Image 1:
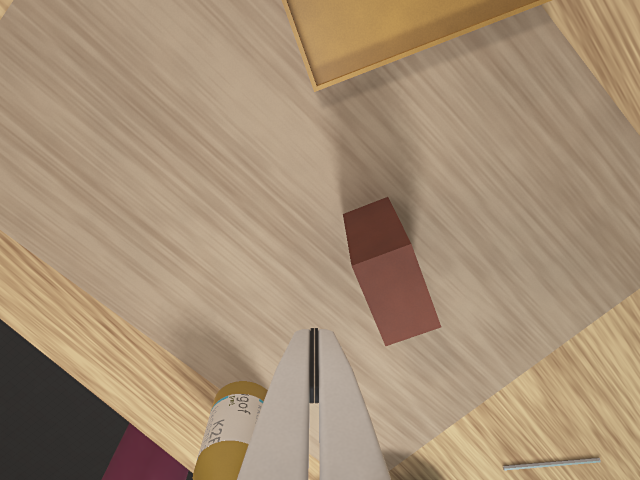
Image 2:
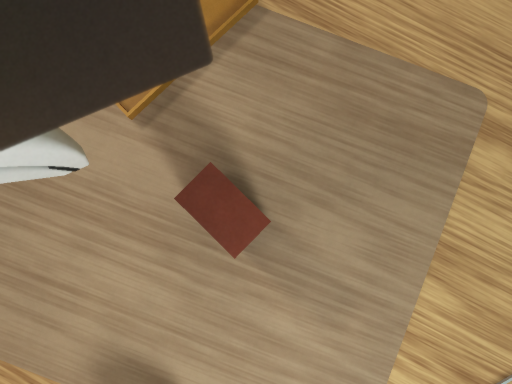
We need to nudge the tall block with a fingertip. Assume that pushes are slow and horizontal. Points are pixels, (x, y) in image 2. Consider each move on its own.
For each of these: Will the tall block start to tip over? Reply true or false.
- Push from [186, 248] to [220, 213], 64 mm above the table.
true
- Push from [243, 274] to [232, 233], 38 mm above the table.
false
